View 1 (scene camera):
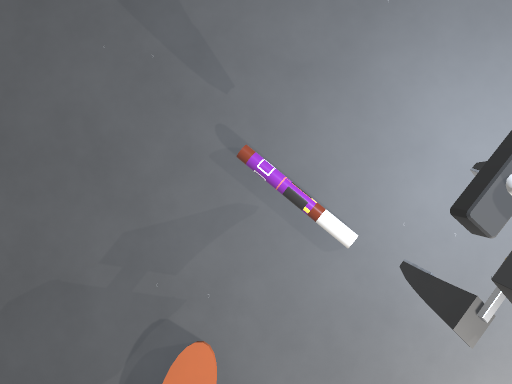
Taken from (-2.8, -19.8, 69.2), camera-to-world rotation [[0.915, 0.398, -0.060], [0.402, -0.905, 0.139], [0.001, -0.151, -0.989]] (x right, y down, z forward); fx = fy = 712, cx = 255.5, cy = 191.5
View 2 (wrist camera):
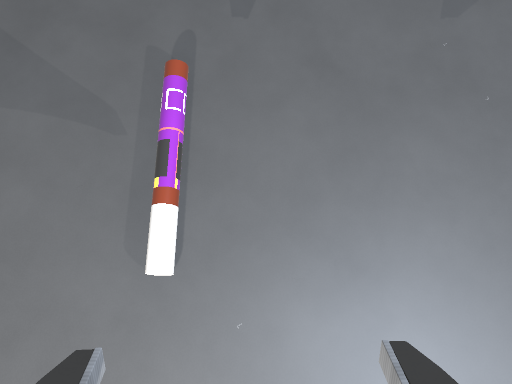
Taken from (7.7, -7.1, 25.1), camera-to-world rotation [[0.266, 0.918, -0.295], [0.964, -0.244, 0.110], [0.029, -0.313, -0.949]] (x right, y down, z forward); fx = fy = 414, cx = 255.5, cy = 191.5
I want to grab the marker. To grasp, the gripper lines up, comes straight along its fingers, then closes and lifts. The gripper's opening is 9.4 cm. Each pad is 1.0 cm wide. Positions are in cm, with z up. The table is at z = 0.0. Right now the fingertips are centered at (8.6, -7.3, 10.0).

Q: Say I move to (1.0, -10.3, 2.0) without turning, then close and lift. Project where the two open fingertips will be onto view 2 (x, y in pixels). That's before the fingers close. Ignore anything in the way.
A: (74, 225) and (240, 223)

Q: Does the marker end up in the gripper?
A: No.
